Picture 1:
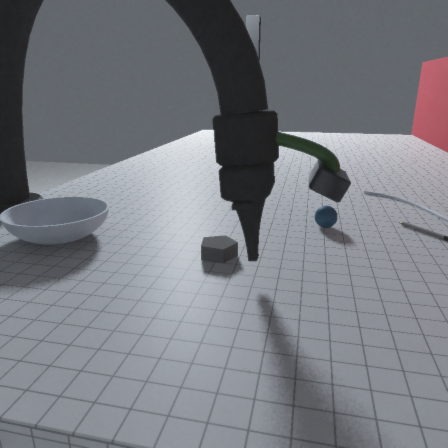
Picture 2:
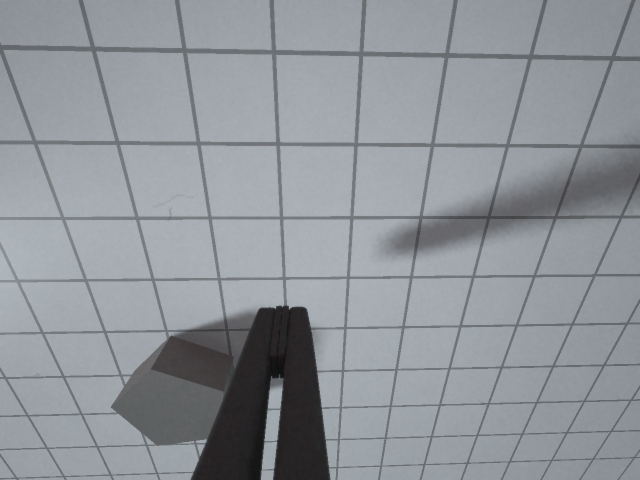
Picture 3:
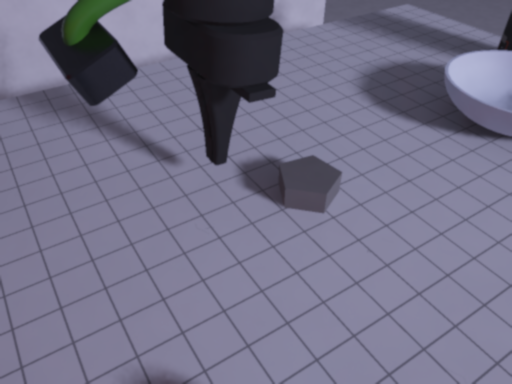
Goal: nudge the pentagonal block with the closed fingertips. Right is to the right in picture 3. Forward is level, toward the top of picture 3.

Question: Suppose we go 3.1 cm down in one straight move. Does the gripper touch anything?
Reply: Yes.
